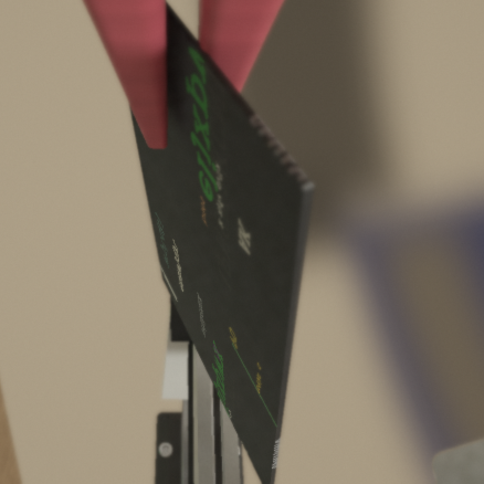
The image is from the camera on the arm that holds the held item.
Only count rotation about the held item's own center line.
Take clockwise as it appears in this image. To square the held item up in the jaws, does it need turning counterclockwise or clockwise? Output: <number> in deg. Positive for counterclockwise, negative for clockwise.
-23.1
